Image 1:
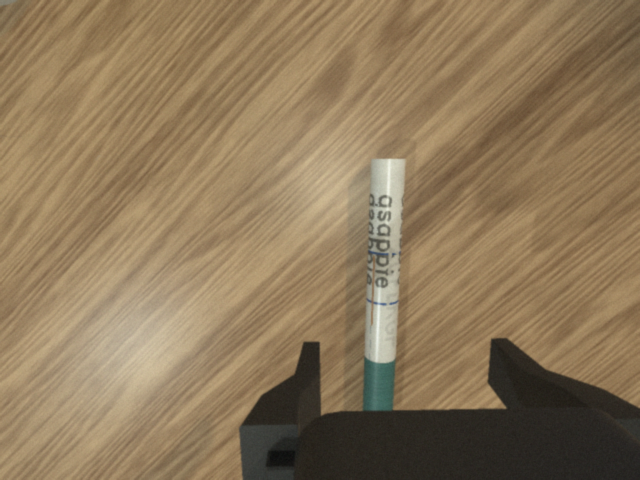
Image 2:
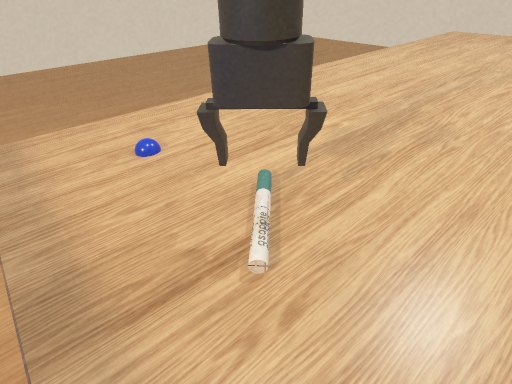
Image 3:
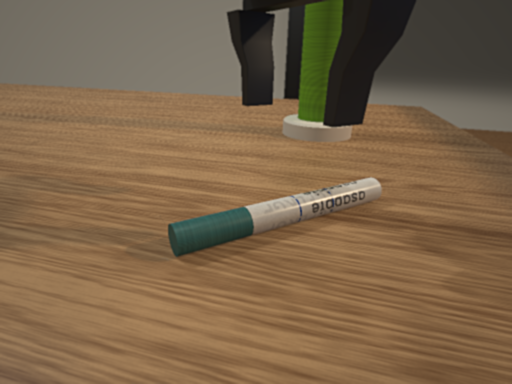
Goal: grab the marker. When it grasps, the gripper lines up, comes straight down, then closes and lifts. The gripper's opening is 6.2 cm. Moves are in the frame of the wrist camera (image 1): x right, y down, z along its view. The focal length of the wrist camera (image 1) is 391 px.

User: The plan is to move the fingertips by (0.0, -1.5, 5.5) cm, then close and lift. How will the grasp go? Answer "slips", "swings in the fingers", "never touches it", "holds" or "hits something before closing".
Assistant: holds

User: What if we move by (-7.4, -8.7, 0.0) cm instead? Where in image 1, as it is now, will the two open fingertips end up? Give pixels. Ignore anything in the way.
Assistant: (117, 127) and (286, 124)

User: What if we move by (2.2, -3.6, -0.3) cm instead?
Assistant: (379, 267) and (551, 264)

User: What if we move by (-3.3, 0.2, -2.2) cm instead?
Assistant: (214, 393) and (414, 390)

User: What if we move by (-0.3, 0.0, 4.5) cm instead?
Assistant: (314, 334) and (443, 332)

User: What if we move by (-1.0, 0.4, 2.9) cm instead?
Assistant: (296, 352) and (437, 349)

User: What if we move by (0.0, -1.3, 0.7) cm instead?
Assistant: (320, 324) and (480, 321)
